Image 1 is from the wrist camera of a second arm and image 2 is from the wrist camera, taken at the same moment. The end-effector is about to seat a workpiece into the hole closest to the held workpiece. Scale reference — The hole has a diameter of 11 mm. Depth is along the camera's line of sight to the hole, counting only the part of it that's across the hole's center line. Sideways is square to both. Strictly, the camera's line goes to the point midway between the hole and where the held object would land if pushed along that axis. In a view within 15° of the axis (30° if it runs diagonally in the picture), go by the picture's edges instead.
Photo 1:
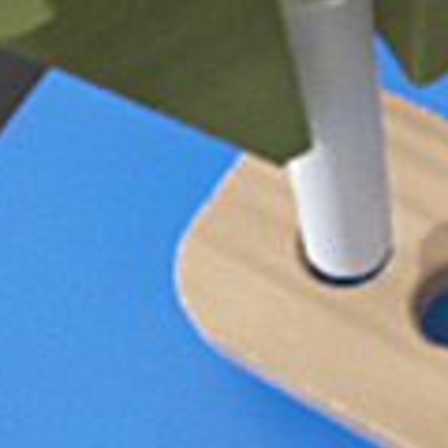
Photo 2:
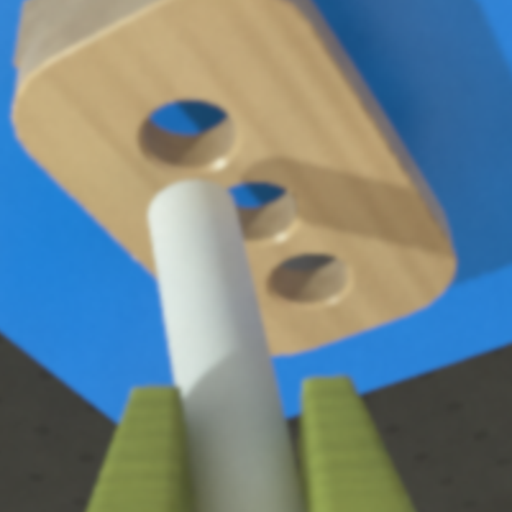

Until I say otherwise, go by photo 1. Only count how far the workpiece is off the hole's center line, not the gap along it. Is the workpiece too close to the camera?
Yes.
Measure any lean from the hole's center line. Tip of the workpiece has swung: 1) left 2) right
1
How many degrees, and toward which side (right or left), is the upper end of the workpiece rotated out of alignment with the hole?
6° to the right
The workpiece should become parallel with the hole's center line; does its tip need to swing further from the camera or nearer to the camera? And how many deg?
4 degrees further
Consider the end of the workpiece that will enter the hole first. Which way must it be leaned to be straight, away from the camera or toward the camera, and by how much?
Away from the camera, 4°
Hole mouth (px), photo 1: (347, 242)
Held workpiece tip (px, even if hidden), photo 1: (350, 240)
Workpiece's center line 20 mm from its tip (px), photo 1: (335, 138)
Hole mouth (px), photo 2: (190, 138)
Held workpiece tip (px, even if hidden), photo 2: (191, 209)
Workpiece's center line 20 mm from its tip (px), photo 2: (218, 343)
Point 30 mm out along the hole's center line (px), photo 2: (196, 346)
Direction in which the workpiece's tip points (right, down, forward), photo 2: [-0.10, -0.77, 0.63]
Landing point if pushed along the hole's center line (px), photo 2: (189, 162)
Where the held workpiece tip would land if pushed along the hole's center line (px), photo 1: (360, 269)
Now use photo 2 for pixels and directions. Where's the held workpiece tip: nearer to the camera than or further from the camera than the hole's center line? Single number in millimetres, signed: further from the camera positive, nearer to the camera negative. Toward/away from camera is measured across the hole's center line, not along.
4.0
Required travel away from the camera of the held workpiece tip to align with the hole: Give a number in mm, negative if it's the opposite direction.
-4.0
